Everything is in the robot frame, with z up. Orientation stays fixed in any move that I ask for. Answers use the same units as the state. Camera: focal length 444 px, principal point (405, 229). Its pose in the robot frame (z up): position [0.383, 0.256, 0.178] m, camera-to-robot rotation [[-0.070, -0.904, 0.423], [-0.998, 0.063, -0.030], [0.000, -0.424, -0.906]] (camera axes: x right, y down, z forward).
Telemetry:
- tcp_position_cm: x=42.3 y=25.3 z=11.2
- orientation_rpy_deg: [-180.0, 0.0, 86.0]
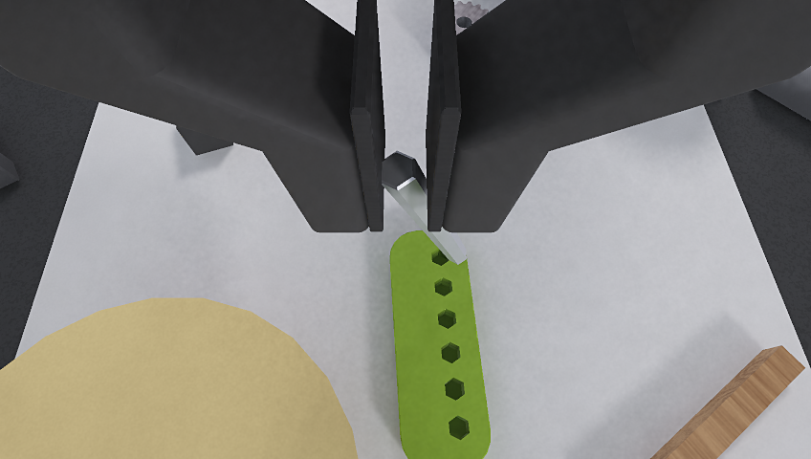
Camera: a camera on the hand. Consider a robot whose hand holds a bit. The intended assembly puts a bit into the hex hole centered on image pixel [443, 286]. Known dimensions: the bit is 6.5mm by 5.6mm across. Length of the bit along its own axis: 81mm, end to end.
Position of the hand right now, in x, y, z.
x=42.3 y=25.3 z=11.2
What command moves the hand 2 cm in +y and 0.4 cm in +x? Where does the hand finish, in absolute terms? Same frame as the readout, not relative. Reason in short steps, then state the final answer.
Now at x=42.3 y=25.3 z=11.2
Move by x=0.4 y=2.0 z=0.0
x: 42.3 + 0.4 = 42.7
y: 25.3 + 2.0 = 27.3
z: 11.2 + 0.0 = 11.2
Answer: x=42.7 y=27.3 z=11.2
